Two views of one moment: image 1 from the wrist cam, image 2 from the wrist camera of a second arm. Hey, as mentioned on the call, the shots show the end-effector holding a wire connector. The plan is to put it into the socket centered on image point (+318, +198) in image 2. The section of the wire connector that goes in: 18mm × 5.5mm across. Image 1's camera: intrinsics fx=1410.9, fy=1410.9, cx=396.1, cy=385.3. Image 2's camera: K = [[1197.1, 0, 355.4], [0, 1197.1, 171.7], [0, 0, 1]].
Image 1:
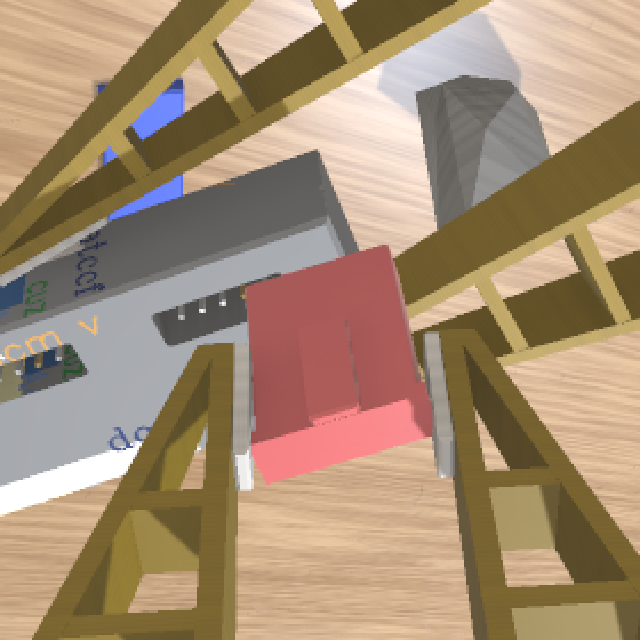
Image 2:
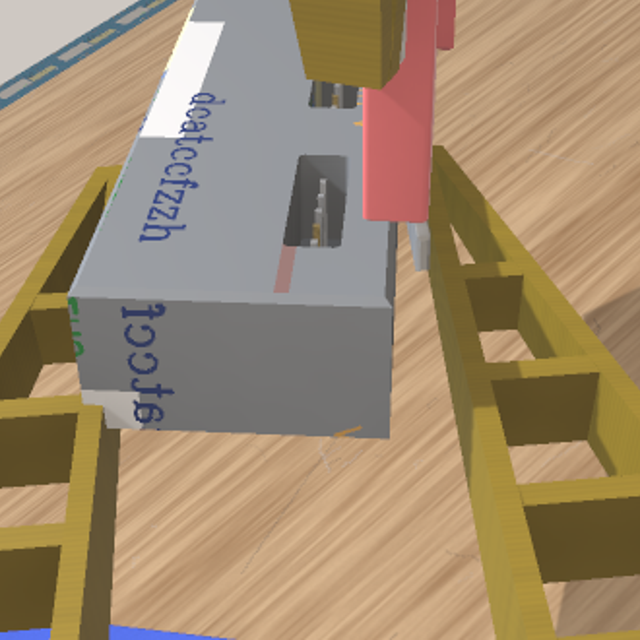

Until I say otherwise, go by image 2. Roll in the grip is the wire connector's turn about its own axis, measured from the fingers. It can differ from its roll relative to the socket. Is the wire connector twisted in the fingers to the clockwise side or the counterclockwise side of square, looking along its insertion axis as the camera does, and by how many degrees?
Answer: the counterclockwise side, 15 degrees
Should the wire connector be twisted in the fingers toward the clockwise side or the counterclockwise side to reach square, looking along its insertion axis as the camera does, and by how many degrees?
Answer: the clockwise side, 15 degrees
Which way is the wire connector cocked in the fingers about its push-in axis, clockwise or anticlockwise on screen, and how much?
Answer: anticlockwise, 15°
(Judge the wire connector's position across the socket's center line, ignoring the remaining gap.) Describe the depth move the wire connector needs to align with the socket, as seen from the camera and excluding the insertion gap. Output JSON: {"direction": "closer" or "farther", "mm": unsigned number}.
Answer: {"direction": "farther", "mm": 16}
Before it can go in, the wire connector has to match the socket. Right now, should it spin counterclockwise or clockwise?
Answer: counterclockwise
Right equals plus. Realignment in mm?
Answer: -8 mm
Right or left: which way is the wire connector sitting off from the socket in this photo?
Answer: right
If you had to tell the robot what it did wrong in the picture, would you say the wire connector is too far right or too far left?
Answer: I'd say it's too far right.
